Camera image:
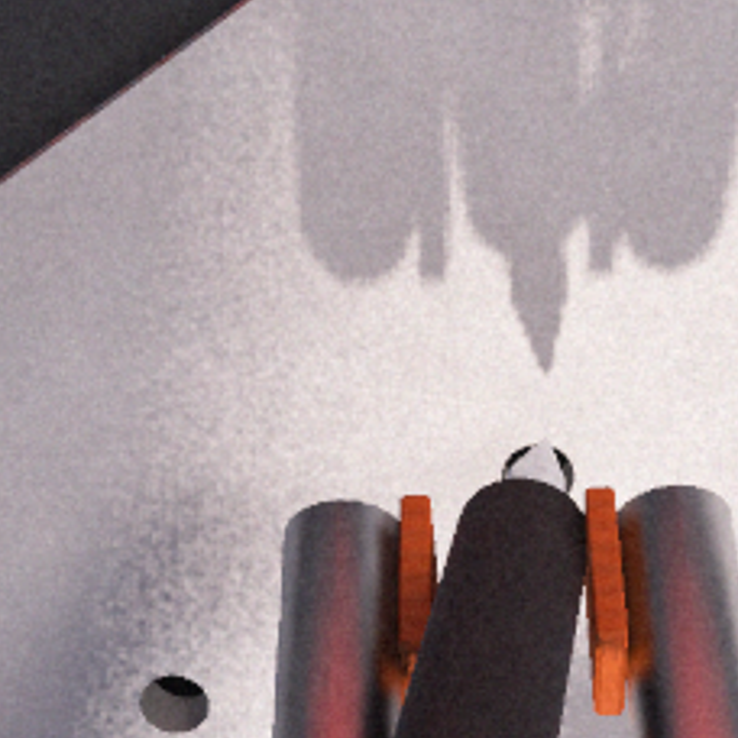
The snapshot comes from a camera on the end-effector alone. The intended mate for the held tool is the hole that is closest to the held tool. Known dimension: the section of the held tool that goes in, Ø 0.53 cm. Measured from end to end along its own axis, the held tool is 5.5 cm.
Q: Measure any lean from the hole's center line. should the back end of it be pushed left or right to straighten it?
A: right
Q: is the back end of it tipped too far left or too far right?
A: left
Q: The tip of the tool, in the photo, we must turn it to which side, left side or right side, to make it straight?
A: left
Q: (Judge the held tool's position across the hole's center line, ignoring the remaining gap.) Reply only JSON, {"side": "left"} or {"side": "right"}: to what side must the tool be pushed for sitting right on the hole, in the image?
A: {"side": "left"}
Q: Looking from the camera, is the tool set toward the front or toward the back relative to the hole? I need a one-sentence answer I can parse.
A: It is set toward the front.
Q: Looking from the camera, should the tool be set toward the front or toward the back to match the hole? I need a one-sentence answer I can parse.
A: It should be set toward the back.
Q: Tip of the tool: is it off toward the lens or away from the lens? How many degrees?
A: Toward the lens, 3°
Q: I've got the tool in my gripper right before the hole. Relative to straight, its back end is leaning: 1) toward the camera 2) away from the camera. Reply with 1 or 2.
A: 2
